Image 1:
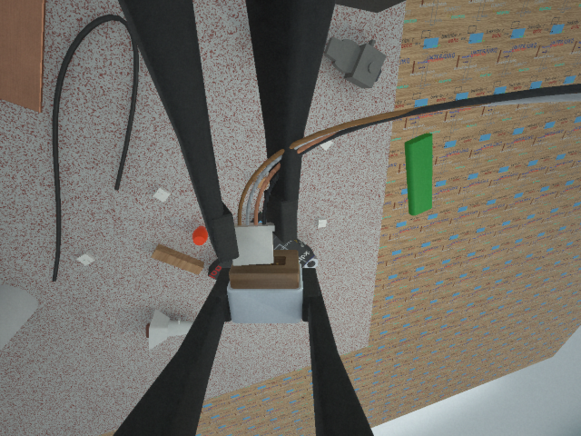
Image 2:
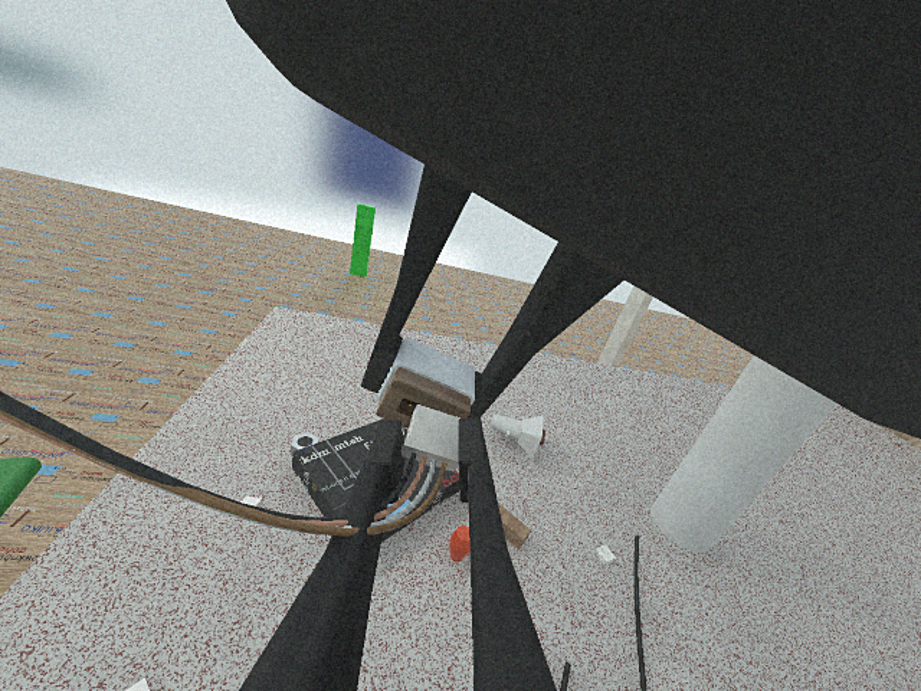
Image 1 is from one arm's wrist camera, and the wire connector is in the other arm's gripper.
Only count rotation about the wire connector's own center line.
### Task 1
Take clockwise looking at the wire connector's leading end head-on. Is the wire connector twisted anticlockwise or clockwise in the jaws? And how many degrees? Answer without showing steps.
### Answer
Anticlockwise, 22°

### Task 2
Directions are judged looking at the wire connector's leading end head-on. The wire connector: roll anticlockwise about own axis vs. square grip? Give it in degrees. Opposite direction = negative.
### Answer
22

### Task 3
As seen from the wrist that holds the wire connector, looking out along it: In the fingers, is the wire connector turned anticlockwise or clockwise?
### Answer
Clockwise

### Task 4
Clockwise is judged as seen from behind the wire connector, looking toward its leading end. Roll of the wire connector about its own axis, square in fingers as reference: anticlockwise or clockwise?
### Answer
Clockwise

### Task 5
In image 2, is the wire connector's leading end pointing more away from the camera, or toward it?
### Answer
Away
